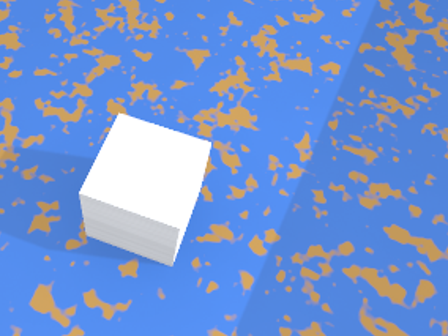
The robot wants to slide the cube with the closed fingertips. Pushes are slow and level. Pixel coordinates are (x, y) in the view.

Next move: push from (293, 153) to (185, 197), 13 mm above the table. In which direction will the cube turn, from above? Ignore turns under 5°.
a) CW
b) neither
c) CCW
b
